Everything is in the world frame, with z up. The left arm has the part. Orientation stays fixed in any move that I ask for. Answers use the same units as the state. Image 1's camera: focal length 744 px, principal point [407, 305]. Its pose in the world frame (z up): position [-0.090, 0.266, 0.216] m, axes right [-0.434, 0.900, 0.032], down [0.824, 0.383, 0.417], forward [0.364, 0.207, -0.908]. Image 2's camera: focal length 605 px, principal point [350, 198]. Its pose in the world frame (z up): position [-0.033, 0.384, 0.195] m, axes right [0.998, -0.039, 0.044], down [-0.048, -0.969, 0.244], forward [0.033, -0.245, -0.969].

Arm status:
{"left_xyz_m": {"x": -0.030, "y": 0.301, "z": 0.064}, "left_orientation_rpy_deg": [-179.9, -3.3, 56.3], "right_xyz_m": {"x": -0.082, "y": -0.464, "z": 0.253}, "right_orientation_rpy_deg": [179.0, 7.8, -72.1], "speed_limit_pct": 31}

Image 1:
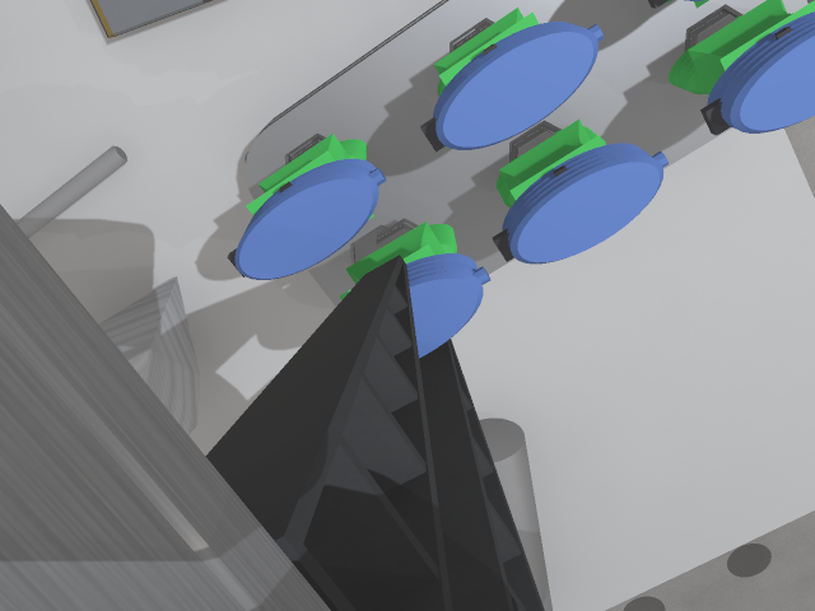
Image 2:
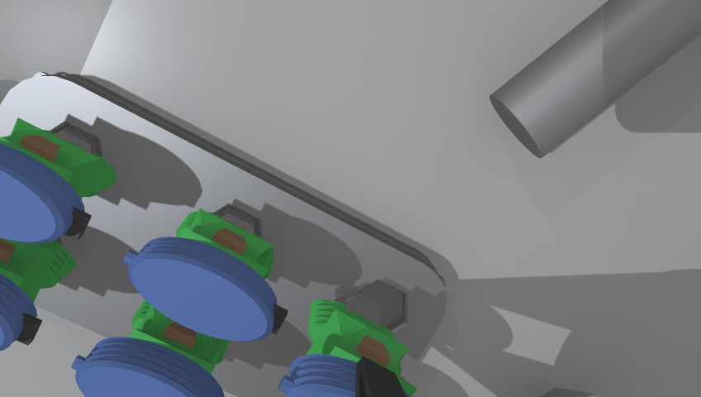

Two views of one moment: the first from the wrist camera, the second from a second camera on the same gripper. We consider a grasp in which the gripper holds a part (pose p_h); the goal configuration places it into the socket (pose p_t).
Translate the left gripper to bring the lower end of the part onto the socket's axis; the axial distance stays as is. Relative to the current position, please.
{"x": 0.008, "y": -0.003, "z": 0.000}
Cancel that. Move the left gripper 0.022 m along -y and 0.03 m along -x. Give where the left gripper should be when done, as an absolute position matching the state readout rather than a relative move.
{"x": -0.060, "y": 0.279, "z": 0.064}
